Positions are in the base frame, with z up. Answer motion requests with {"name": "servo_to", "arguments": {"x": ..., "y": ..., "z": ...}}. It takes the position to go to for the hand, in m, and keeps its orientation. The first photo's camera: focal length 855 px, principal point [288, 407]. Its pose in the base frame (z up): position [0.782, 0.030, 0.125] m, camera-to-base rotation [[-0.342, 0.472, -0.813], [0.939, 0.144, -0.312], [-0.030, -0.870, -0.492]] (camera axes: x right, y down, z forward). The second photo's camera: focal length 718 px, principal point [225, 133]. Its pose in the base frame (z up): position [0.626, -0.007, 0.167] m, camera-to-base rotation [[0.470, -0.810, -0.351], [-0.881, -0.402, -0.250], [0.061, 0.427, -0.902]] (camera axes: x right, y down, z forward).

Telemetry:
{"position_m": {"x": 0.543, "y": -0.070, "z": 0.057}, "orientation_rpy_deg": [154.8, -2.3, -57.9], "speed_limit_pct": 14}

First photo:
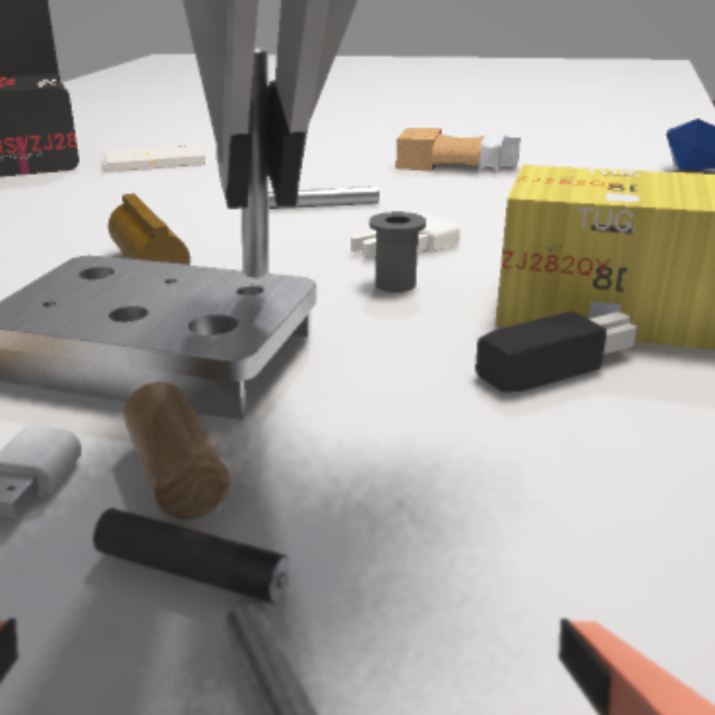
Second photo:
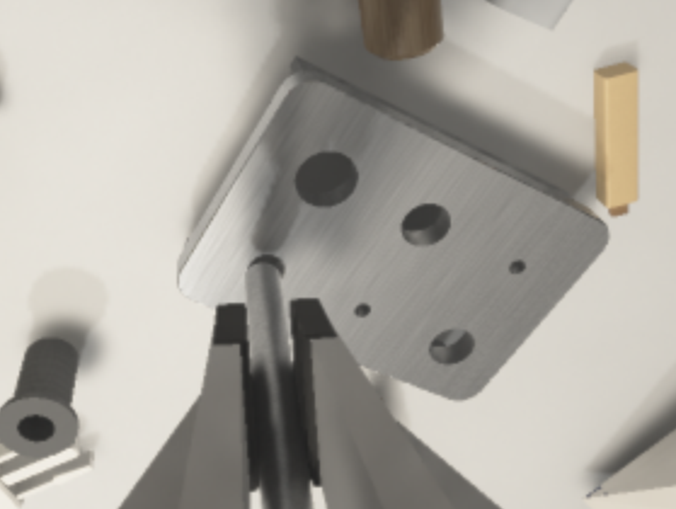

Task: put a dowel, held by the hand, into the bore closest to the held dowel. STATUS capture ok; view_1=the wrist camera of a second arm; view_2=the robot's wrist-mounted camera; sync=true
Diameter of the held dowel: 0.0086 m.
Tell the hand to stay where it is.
{"name": "servo_to", "arguments": {"x": 0.543, "y": -0.070, "z": 0.057}}
